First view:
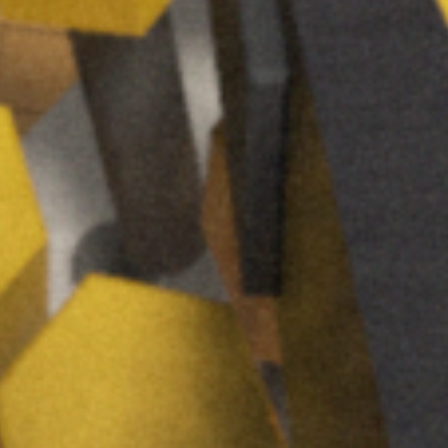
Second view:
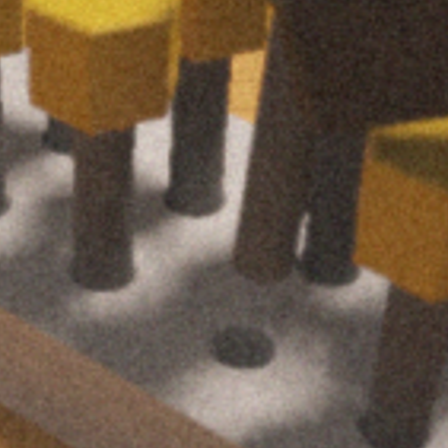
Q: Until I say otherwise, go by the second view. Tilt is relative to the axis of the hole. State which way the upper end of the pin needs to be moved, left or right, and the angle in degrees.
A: Left, 3.6 degrees
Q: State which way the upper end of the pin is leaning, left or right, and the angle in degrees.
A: Right, 3.6 degrees
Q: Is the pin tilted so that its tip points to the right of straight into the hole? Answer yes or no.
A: no
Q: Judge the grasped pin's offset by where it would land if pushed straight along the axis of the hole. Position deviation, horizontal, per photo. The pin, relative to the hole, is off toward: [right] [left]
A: Right
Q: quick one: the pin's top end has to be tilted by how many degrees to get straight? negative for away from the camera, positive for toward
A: -7.8°
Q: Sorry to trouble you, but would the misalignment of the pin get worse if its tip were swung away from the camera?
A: Yes
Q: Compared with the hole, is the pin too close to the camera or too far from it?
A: Too far
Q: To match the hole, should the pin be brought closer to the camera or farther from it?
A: Closer
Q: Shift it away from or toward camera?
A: Toward
